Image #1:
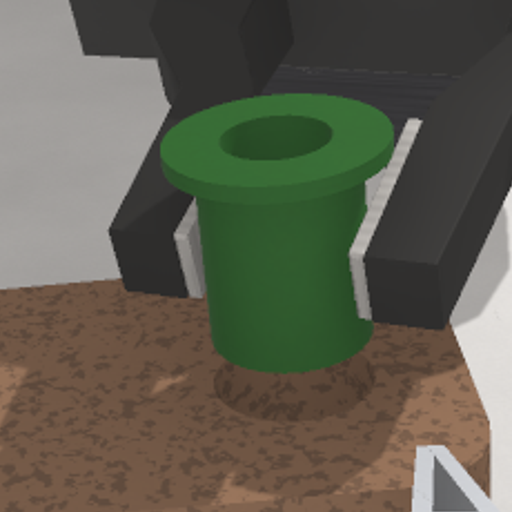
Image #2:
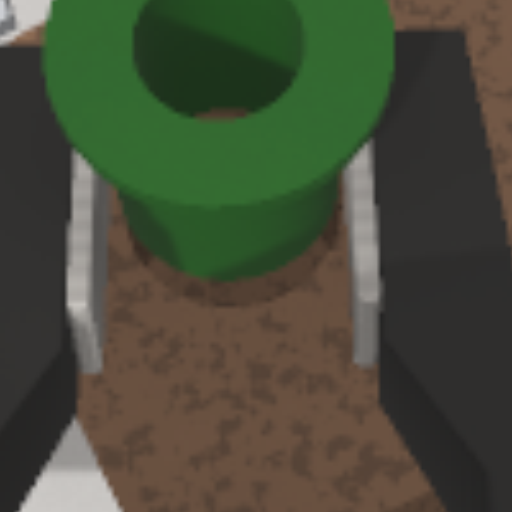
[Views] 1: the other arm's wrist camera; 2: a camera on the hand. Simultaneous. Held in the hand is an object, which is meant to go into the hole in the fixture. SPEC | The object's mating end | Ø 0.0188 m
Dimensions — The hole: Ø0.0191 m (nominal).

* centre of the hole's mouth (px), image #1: [293, 378]
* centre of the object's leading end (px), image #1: [292, 330]
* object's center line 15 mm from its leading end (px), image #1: [282, 214]
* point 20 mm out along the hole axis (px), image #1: [284, 225]
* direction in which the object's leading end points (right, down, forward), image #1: [0.11, 0.88, 0.46]
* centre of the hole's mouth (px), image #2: [232, 203]
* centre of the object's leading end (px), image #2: [228, 175]
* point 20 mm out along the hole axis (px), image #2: [222, 111]
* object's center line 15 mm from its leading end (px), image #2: [222, 98]
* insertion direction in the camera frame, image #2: [0.11, 0.44, 0.89]
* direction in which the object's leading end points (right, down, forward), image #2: [0.09, 0.46, 0.88]
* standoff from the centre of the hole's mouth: 6.5 mm
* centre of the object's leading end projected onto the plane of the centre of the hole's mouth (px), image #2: [231, 203]
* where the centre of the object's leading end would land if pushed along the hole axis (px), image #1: [295, 378]
